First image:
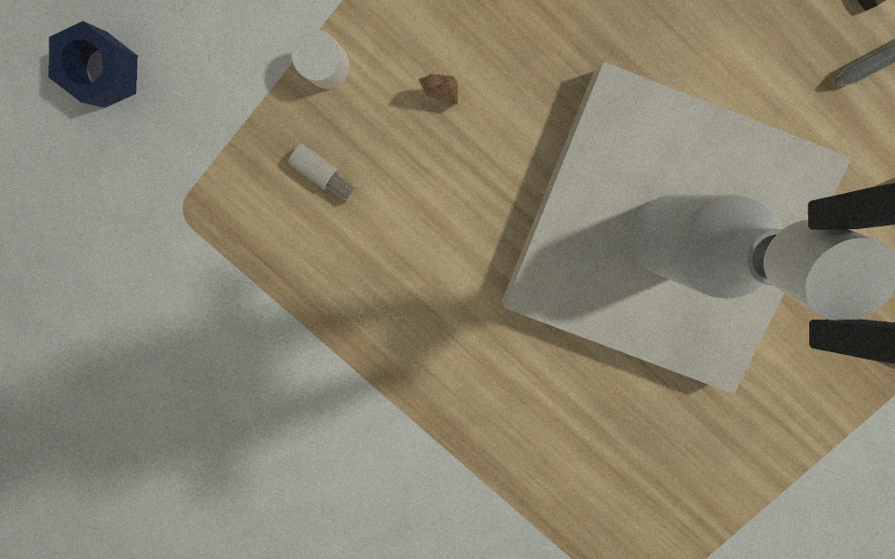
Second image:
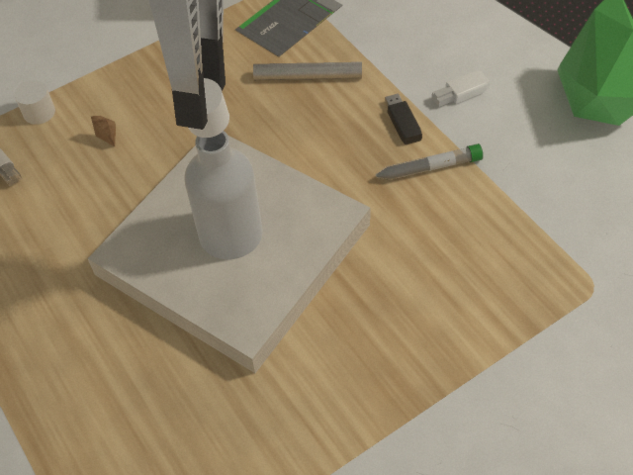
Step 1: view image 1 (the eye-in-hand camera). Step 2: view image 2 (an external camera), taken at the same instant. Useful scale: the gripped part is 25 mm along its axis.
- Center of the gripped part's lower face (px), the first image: (803, 256)
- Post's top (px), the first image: (776, 257)
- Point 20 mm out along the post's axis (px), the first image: (810, 264)
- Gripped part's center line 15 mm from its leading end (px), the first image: (831, 270)
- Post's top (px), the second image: (211, 140)
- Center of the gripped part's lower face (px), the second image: (208, 119)
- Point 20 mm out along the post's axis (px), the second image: (207, 119)
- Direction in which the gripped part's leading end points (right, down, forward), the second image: [0.09, 0.42, 0.90]
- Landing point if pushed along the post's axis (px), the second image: (211, 137)
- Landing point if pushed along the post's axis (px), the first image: (774, 251)
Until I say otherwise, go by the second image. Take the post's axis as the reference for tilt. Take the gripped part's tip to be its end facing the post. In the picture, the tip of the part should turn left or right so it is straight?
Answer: left
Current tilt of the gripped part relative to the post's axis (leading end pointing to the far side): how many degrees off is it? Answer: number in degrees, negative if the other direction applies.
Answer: +9
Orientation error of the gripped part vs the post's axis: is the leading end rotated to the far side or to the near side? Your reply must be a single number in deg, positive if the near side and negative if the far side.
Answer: -9
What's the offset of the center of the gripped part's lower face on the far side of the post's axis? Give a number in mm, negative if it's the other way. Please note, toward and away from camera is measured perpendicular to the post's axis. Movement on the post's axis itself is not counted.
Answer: +2.4
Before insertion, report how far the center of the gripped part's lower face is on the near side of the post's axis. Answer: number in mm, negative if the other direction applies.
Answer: -2.4
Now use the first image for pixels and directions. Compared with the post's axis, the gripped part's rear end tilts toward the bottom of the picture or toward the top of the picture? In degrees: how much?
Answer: 10° down
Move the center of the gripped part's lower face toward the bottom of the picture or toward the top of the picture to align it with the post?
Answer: Down
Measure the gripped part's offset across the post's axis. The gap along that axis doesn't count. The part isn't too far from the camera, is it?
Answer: No, it isn't.
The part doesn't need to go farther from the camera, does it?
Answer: Yes, it does.
